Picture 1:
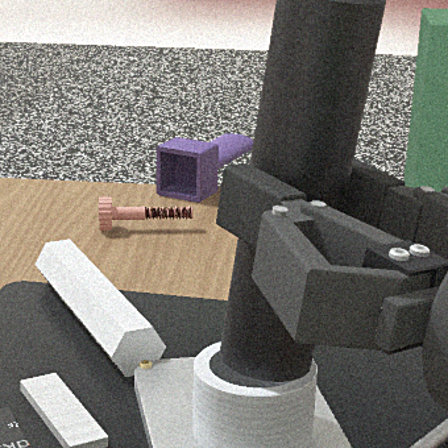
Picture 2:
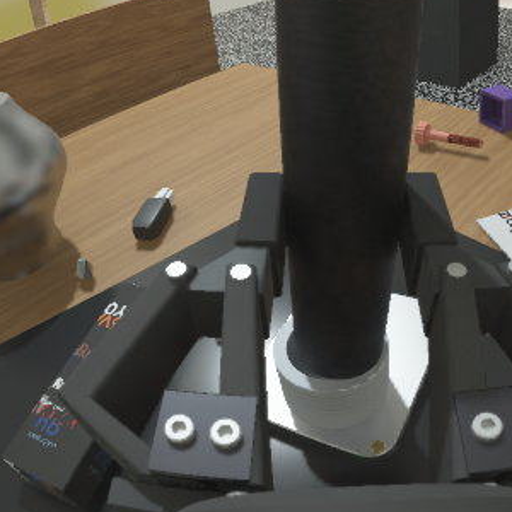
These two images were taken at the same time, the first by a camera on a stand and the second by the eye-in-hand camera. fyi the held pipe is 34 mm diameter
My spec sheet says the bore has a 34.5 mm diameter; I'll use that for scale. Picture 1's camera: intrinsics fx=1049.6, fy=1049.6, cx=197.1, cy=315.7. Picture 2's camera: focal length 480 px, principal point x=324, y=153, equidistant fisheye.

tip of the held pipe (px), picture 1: x=265, y=358
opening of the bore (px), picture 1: x=255, y=364
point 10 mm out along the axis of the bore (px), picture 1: x=256, y=340
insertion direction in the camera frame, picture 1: [-0.02, 0.90, 0.43]
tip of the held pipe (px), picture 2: x=339, y=342
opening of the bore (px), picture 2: x=330, y=344
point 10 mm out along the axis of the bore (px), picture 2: x=328, y=327
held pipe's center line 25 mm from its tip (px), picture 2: x=340, y=301
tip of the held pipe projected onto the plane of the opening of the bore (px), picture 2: x=339, y=346
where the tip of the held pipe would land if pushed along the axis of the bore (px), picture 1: x=264, y=363

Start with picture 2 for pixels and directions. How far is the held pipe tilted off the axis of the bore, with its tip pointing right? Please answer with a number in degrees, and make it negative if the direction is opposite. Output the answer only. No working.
-5

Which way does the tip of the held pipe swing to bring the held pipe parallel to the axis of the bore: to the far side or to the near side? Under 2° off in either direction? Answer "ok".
near side

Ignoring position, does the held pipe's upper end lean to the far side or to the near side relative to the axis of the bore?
near side

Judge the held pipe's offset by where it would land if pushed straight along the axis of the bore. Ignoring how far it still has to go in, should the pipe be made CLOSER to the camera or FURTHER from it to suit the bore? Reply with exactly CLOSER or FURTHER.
FURTHER

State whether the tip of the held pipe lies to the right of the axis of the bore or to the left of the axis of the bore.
right

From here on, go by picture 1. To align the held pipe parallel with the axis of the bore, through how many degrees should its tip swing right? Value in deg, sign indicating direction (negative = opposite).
7

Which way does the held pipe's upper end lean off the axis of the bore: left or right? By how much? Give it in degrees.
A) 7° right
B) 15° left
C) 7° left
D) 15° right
A
